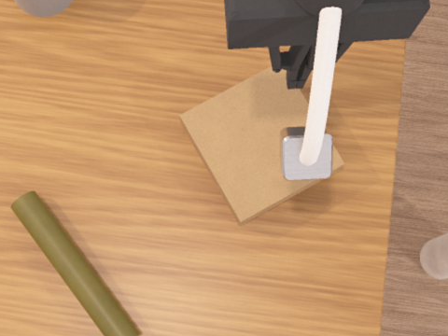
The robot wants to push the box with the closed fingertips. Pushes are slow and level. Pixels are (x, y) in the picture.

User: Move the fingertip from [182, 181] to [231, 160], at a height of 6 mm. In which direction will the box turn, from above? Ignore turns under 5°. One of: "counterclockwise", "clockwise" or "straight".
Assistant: straight
